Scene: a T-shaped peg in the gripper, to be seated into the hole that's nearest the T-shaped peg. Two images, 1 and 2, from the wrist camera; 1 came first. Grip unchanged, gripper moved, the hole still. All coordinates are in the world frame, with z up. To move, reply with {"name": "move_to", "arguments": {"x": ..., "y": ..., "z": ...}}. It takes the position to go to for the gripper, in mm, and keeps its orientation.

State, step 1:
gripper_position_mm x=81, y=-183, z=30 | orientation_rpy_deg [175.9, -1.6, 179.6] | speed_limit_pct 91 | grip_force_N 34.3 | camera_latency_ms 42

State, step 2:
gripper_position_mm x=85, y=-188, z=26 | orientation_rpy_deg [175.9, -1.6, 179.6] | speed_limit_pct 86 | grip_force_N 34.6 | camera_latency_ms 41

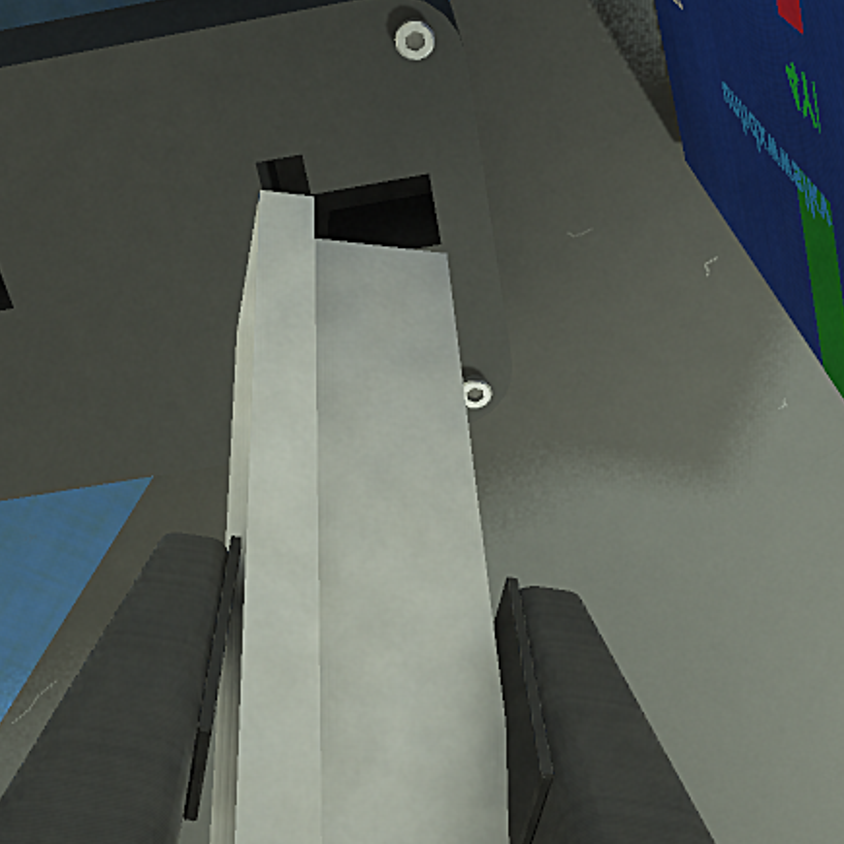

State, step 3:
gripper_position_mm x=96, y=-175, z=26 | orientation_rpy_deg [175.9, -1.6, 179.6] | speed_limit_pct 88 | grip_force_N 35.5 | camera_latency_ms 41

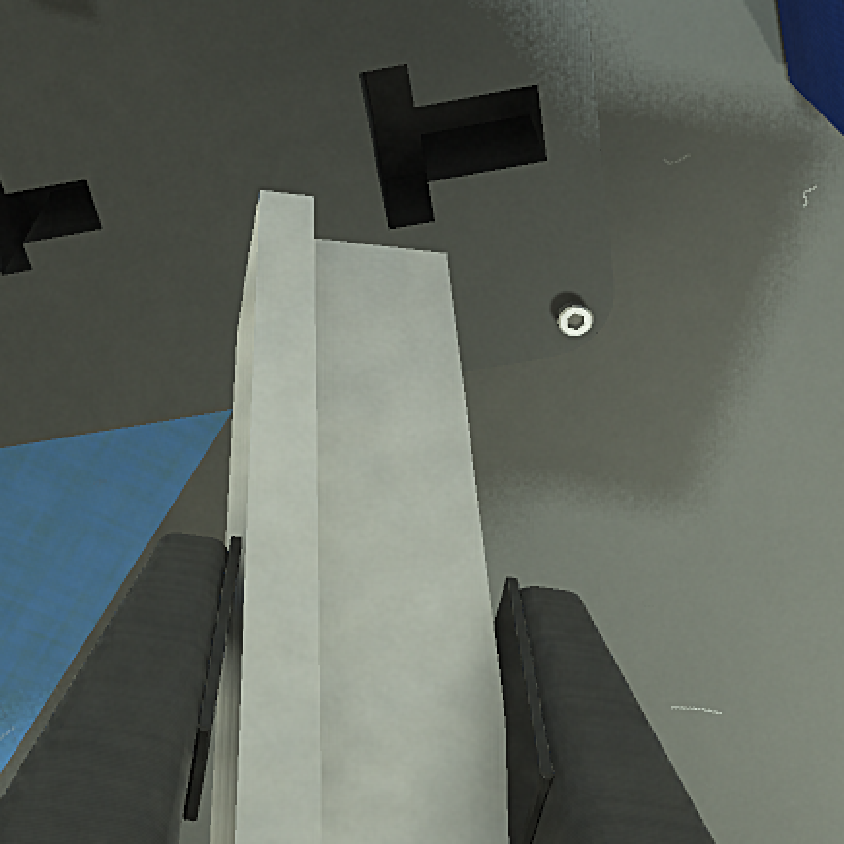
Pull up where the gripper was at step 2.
x=85, y=-188, z=26
